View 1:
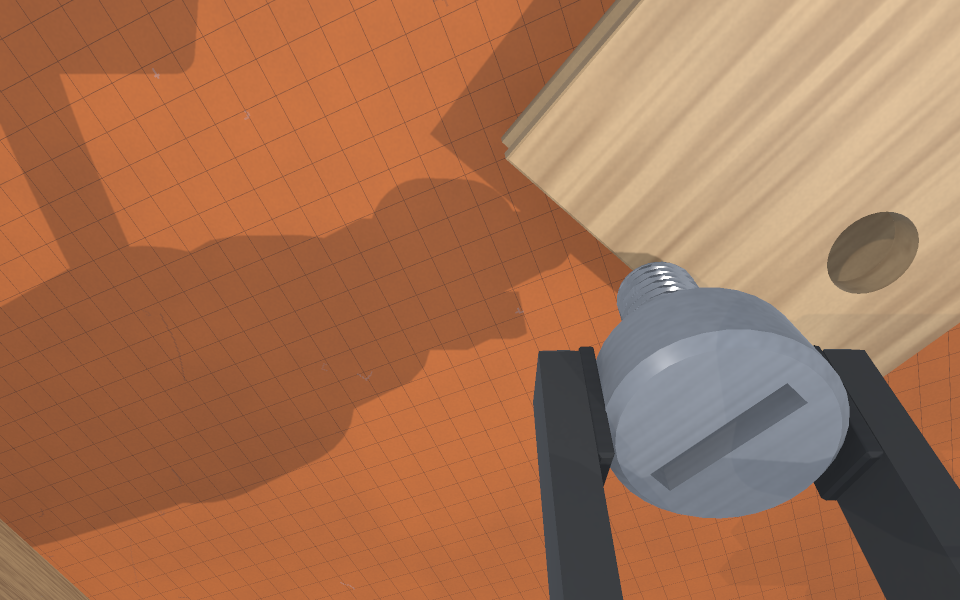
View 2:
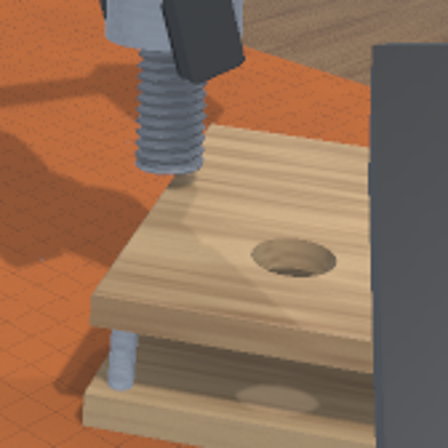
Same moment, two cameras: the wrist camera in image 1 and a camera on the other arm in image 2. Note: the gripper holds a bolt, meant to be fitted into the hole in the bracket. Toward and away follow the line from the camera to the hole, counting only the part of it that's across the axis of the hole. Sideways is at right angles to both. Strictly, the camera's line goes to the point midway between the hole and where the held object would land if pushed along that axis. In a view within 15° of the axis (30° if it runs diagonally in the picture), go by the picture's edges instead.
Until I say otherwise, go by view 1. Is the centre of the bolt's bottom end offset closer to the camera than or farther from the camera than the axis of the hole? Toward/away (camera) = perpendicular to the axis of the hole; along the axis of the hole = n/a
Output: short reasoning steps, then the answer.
View 1: tip at [655, 296], hole at [872, 254]
View 2: tip at [169, 165], hole at [294, 257]
Let g be the gap along the axis, d the offset away from view 1's camera, and s the offset downward in view 1
s ≈ 31.7 mm
In view 1 it looks -24.9 mm out along the axis: 0.66 g + 0.74 d - 0.14 s = -24.9
In view 2 it looks 17.2 mm out along the axis: 0.9 g - 0.43 d + 0.02 s = 17.2
Solving: g = 3.6 mm, d = -30.9 mm
Answer: Closer
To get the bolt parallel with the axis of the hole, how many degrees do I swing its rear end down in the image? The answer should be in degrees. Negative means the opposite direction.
-3
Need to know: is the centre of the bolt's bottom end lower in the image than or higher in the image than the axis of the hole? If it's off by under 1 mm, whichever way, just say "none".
Lower
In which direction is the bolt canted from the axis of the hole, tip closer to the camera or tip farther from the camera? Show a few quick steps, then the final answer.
Tip at [655, 296]
30 mm back along its center line: [696, 380]
If it were straight, that would be at [715, 381]
The difference has a component of 13.2 px closer to the camera
At about 5.73 px/mm, that's 13.2 / 5.73 = 2.3 mm
Its rear end leans asin(2.3 / 30) = 4° that way, so its tip points farther from the camera
Answer: Farther
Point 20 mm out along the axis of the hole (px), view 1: [953, 296]
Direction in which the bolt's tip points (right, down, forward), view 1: [0.10, -0.43, 0.90]
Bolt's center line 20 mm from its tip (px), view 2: [172, 79]
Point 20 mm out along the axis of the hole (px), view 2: [303, 164]
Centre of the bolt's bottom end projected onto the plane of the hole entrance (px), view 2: [168, 181]
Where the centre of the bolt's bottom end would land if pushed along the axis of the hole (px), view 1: [650, 288]
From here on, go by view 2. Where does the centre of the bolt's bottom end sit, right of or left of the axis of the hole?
Left
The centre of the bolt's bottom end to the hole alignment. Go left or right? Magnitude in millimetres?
Right, 28.5 mm
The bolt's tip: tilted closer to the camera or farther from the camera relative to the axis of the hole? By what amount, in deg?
Closer, 5°
